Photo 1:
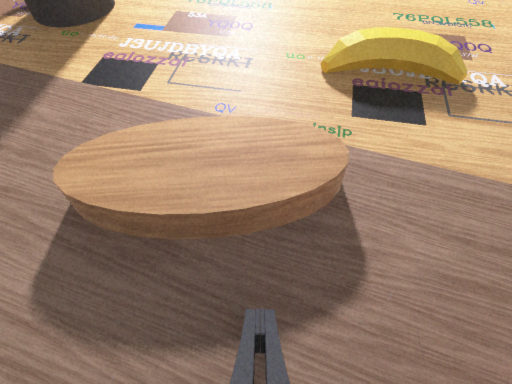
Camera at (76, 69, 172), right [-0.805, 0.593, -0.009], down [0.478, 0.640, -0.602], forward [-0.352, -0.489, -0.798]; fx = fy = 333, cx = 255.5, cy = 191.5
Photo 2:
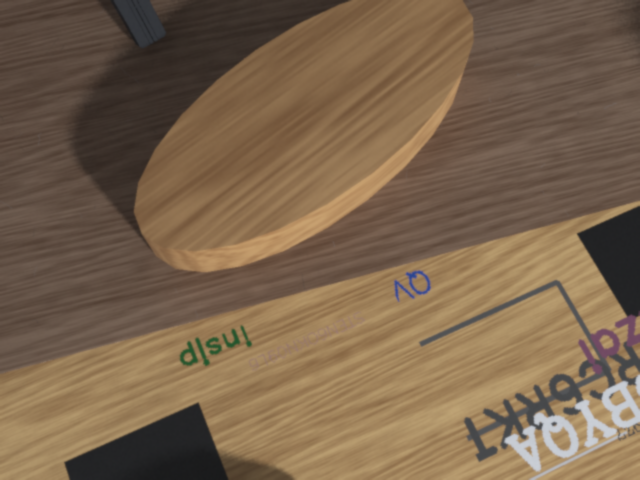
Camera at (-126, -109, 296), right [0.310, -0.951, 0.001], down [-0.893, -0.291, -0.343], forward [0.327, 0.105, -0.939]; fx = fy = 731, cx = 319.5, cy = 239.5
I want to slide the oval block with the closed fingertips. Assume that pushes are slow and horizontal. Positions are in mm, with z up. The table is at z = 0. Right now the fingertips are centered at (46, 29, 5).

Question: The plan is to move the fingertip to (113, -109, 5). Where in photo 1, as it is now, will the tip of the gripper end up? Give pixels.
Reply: (40, 199)

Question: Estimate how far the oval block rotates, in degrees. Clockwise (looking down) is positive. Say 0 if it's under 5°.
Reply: 0
